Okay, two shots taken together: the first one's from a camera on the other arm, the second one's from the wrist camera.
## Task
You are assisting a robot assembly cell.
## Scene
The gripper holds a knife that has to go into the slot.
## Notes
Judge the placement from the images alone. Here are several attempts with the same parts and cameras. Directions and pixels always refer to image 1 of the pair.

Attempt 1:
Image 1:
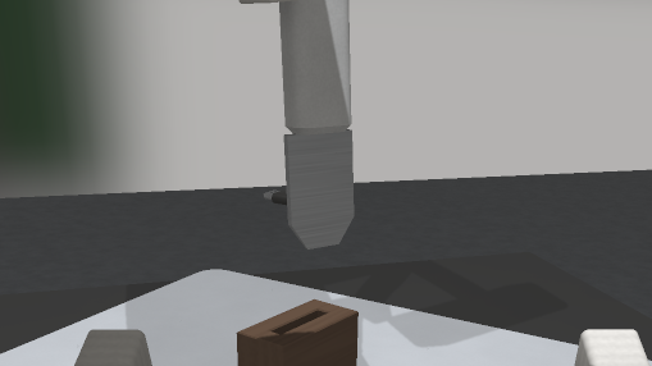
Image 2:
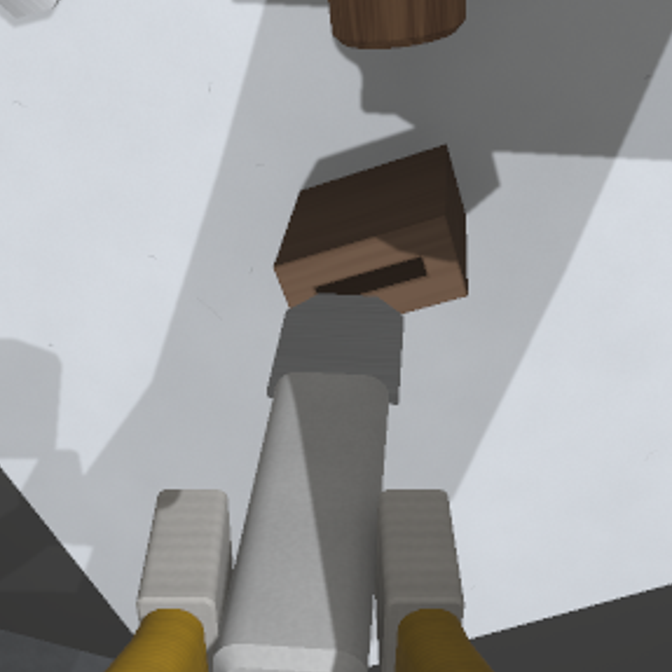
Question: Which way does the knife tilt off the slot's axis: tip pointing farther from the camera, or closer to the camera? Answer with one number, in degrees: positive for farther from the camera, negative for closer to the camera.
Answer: -3
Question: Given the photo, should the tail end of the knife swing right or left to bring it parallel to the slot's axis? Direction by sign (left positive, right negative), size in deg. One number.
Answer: -3
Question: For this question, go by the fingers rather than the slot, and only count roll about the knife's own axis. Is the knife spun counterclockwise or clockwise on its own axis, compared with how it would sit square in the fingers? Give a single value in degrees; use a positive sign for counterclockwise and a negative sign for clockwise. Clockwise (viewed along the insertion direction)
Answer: 0
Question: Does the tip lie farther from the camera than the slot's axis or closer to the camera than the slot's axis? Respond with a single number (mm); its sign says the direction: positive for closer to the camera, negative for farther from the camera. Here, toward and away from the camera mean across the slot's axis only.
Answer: 5.8
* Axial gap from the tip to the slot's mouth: 26.7 mm

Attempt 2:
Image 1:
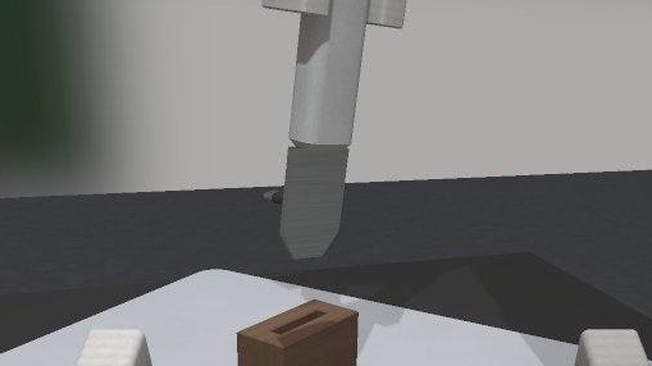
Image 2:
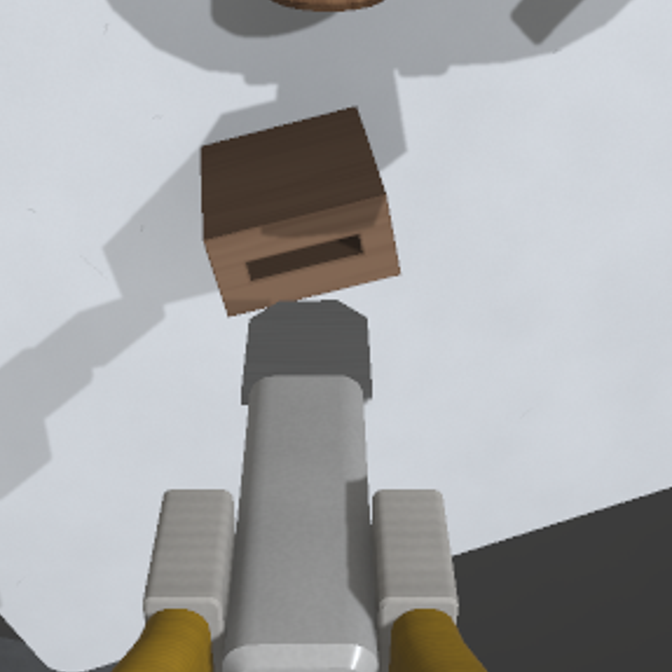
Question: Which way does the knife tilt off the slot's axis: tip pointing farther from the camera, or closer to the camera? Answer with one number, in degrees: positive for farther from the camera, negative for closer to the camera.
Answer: -2
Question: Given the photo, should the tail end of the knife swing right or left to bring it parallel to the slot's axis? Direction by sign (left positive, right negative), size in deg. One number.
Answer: 6
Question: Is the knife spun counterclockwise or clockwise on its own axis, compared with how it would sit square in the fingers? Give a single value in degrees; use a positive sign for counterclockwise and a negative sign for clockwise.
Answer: 1
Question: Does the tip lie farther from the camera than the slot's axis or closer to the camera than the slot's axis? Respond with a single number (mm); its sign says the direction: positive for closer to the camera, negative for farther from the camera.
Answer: 1.1
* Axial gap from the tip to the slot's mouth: 21.7 mm

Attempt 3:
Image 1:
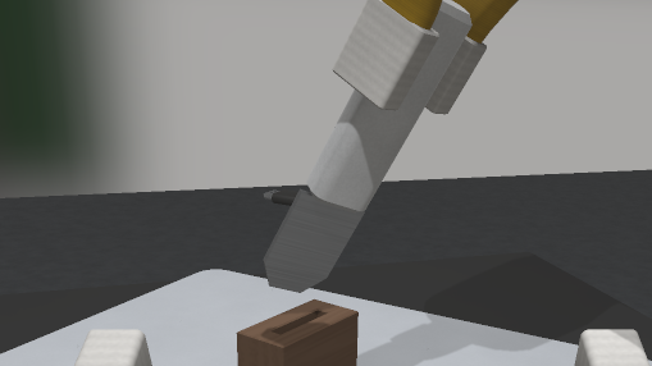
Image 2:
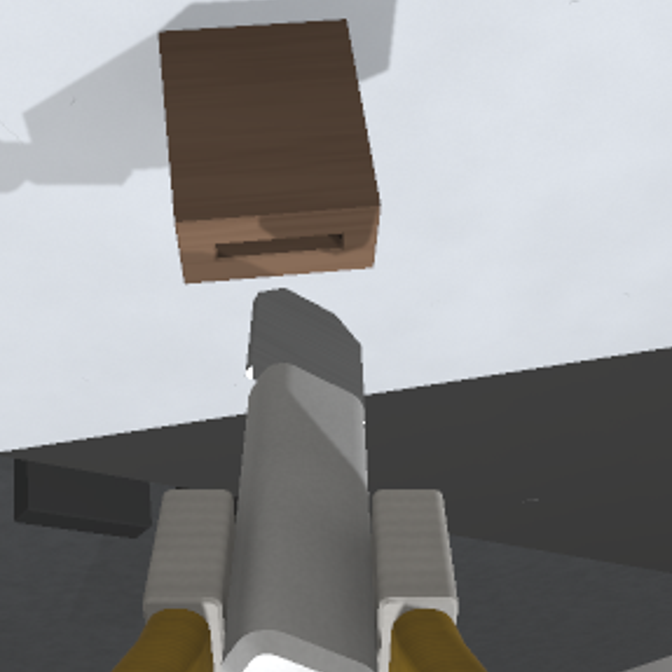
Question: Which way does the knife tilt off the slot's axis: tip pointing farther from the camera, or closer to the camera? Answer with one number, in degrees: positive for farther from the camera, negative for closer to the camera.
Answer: 12
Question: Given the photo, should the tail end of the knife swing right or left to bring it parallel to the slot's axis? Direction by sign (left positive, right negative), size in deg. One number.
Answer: 25
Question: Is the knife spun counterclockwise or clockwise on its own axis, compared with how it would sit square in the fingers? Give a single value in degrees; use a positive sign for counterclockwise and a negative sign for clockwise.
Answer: -30
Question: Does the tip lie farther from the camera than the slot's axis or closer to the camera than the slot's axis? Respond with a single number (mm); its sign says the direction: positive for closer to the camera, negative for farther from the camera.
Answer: 1.8
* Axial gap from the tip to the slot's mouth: 11.6 mm

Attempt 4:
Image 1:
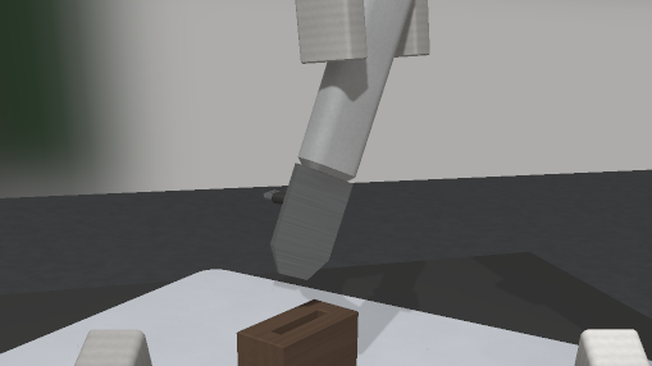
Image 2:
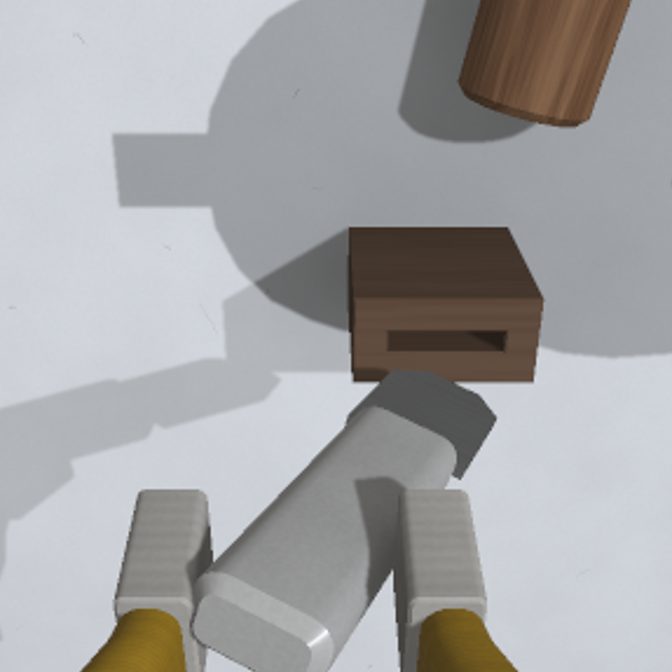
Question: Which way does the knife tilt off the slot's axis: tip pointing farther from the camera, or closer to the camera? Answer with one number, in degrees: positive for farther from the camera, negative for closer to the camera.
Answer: -13
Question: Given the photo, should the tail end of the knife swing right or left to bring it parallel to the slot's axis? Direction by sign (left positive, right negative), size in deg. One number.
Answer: 18
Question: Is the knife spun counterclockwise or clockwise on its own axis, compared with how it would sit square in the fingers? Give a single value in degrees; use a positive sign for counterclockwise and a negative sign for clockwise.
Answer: -19
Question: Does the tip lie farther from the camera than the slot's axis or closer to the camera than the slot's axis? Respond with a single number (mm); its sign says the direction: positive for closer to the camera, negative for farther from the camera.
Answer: -1.8
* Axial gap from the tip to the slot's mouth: 14.5 mm

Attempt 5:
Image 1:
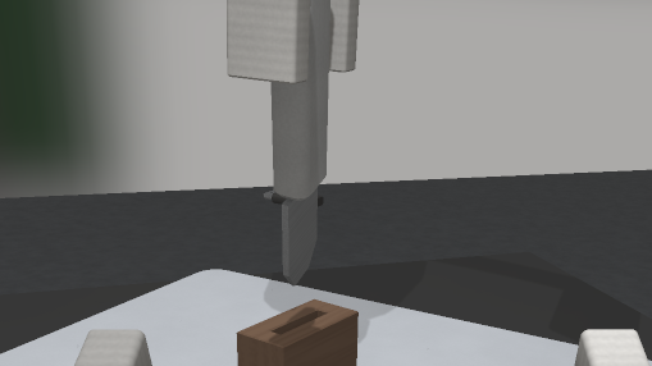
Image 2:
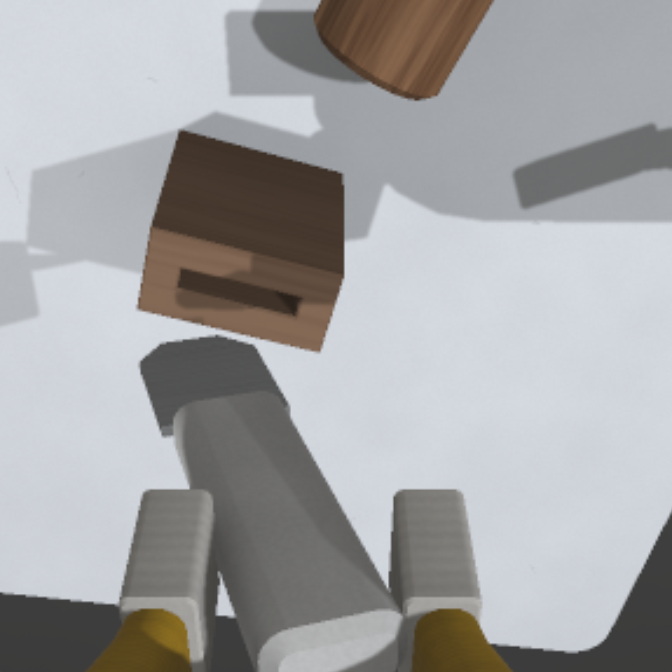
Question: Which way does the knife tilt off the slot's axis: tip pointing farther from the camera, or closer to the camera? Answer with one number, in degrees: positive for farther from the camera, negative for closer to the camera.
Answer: 19
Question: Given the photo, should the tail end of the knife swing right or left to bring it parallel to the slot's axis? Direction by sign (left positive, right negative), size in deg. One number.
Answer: 0
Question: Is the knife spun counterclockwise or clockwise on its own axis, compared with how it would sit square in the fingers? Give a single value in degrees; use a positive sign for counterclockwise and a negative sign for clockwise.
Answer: 1
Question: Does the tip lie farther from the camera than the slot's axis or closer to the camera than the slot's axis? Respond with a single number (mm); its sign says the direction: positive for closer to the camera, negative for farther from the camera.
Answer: -9.7
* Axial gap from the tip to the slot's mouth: 11.9 mm

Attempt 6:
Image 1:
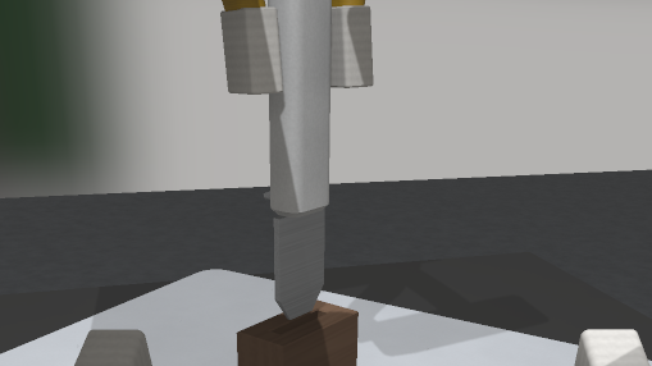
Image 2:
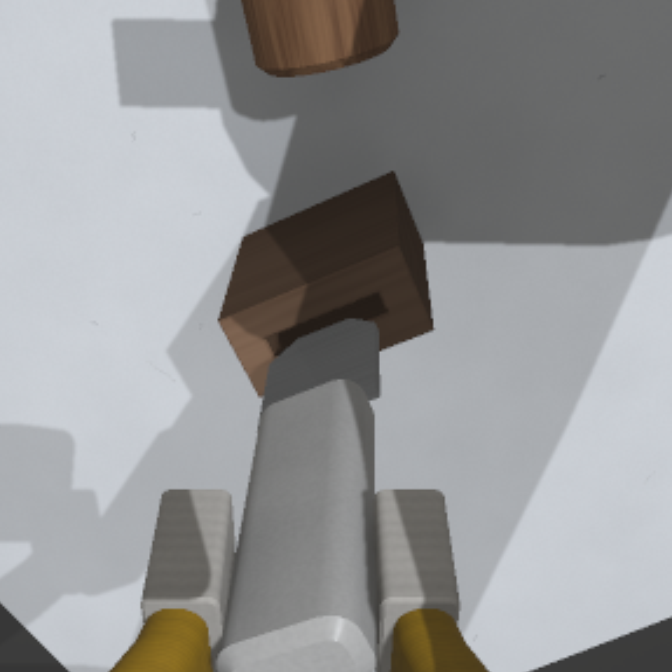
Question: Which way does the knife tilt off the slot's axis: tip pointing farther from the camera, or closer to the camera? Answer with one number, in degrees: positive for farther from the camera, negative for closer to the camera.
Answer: 0
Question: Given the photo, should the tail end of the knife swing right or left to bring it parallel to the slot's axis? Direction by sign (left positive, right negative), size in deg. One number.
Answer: 0
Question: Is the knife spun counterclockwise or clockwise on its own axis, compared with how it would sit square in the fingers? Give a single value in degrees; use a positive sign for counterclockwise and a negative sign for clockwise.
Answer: 24
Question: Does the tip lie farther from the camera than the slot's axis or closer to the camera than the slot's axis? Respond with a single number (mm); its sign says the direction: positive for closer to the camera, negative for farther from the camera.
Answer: 0.1
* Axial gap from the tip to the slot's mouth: 2.1 mm
